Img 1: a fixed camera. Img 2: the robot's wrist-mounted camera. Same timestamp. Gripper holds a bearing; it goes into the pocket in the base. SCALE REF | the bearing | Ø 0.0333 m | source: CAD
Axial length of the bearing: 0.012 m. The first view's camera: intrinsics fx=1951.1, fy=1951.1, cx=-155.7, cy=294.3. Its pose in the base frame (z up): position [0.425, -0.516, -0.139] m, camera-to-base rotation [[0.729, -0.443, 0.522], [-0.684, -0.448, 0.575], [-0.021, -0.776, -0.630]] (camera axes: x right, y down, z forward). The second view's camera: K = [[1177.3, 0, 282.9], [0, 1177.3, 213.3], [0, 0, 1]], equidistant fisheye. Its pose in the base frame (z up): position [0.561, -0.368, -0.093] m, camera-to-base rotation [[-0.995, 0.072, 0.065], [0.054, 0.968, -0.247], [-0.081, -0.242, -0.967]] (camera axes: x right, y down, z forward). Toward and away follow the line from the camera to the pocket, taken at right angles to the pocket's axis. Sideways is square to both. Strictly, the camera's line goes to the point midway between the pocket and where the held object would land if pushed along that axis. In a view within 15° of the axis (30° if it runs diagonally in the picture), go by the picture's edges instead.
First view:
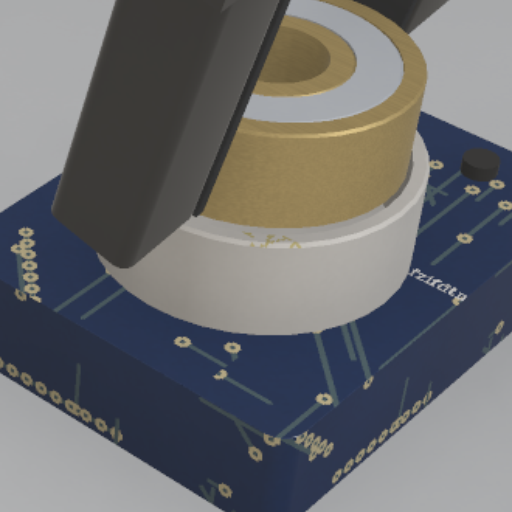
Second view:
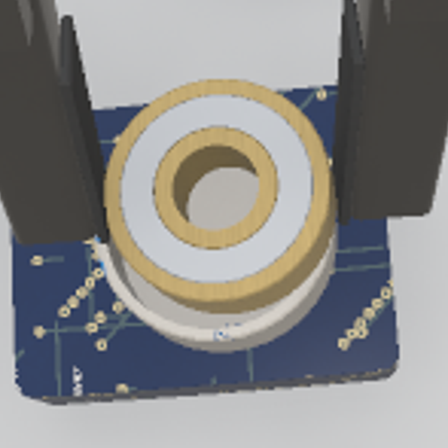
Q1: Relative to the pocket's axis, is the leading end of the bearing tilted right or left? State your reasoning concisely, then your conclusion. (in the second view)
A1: Leading end at (228, 206)
10 mm back along its center line: (217, 189)
If it were straight, that would be at (219, 189)
The difference has a component of 2.3 px left
At about 6.92 px/mm, that's 2.3 / 6.92 = 0.3 mm
Its rear end leans asin(0.3 / 10) = 2° that way, so its leading end points right
Final answer: right
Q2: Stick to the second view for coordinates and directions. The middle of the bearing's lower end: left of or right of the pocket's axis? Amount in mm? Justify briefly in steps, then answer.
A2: Leading end at (228, 206), pocket at (212, 220)
Gap along the axis ≈ 2.4 mm
Pushed straight in, it lands at (230, 210)
Its miss has a component of 20.3 px right
Scale that way ≈ 6.47 px/mm
Offset = 20.3 / 6.47 = 3.1 mm
Final answer: right, 3.1 mm
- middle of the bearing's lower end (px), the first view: (257, 142)
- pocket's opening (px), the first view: (261, 145)
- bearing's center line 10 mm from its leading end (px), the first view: (269, 66)
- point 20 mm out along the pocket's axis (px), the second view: (192, 186)
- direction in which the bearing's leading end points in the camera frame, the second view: [0.12, 0.24, 0.96]
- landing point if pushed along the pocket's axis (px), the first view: (255, 160)
